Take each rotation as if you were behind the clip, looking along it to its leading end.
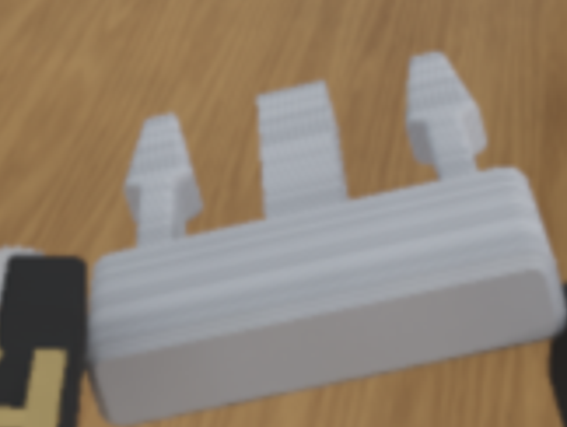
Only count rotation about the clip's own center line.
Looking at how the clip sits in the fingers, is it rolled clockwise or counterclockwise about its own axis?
Counterclockwise
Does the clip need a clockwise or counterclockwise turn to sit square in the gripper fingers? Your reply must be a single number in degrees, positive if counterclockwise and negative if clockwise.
-17
